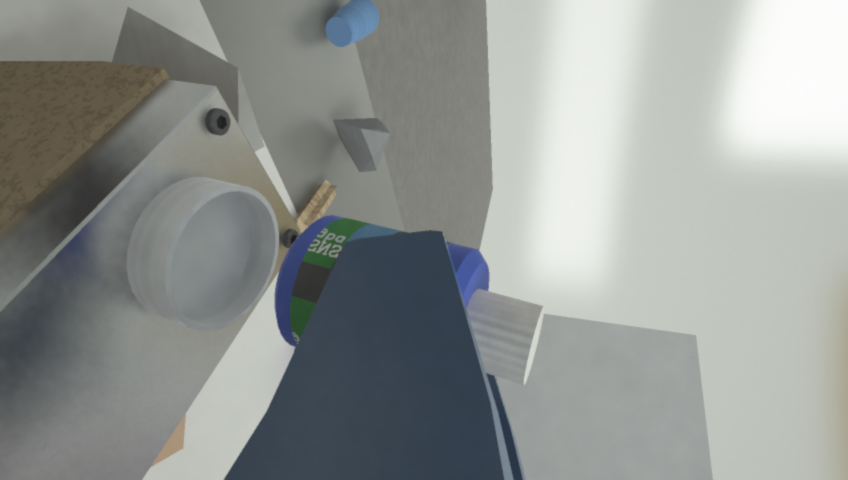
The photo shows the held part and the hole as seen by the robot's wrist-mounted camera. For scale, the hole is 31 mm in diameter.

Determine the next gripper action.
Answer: Shift the held part 1 mm toward the bottom of the picture. Then push it straight in.
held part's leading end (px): [312, 278]
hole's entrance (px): [230, 258]
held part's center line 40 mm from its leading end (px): [496, 334]
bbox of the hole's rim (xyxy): [171, 191, 275, 325]
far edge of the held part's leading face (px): [338, 286]
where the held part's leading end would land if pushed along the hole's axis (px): [233, 255]
